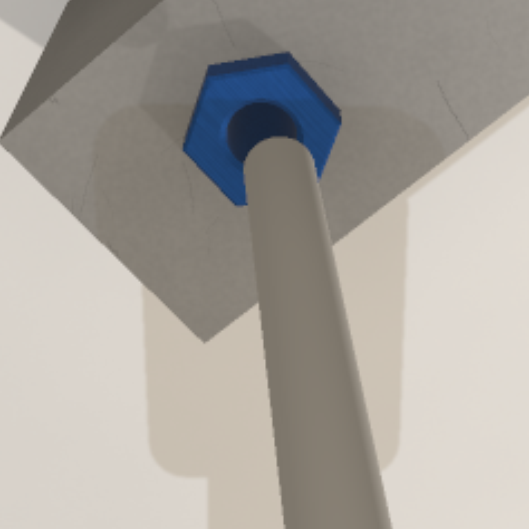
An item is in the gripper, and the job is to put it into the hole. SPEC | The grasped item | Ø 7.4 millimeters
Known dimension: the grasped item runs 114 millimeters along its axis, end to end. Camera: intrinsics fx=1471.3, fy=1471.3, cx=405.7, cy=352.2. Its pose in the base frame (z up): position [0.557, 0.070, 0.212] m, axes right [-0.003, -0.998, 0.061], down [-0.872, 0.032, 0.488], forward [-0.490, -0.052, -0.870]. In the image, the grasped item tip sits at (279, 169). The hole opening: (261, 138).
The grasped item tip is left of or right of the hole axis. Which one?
Right
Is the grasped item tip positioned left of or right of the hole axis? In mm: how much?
Right, 2.1 mm
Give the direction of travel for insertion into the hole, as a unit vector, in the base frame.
[0.00, 0.00, -1.00]
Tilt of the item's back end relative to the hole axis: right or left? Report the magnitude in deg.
Right, 5°
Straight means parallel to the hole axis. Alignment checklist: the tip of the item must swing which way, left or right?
right
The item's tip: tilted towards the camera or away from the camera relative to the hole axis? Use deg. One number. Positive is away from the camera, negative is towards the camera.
-2
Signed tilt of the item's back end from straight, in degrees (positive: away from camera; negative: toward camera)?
+2°
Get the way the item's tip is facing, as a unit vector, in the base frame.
[0.04, 0.08, -1.00]
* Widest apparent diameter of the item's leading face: 71 px
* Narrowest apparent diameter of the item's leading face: 65 px
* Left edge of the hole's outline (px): (225, 135)
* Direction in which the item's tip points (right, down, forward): [-0.14, -0.52, 0.84]
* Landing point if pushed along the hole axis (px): (280, 139)
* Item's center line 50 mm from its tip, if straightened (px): (269, 425)
